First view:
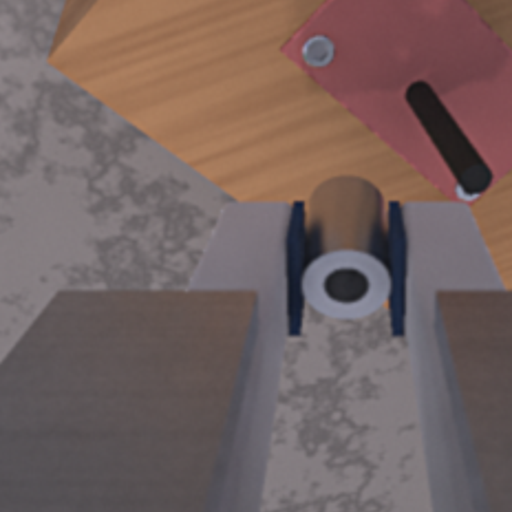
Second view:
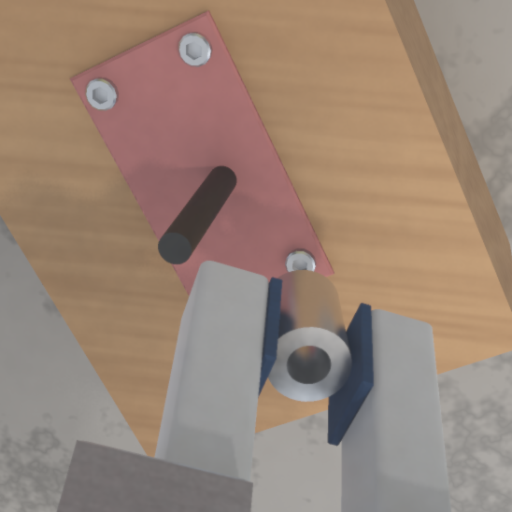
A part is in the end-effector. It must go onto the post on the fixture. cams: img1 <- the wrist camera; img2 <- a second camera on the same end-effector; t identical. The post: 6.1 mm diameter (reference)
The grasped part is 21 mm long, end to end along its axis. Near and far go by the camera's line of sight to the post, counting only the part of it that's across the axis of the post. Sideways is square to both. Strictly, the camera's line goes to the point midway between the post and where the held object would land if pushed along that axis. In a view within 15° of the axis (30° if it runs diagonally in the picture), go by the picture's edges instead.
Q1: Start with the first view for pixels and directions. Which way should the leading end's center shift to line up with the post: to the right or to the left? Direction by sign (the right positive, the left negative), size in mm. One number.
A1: 22
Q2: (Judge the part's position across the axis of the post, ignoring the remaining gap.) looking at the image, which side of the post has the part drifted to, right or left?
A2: left
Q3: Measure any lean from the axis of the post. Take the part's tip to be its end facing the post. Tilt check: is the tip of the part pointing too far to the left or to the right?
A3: right
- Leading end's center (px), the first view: x=346, y=207
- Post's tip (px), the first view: x=476, y=179
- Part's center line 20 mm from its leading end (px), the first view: x=346, y=281
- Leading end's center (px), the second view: x=301, y=303
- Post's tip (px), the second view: x=174, y=248
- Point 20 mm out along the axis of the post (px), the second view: x=141, y=296
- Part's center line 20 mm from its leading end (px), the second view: x=308, y=361
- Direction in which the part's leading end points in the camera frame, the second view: [-0.05, -0.46, 0.89]
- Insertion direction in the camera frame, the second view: [0.15, -0.44, 0.88]
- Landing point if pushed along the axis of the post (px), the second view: x=304, y=294
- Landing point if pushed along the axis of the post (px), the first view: x=342, y=196
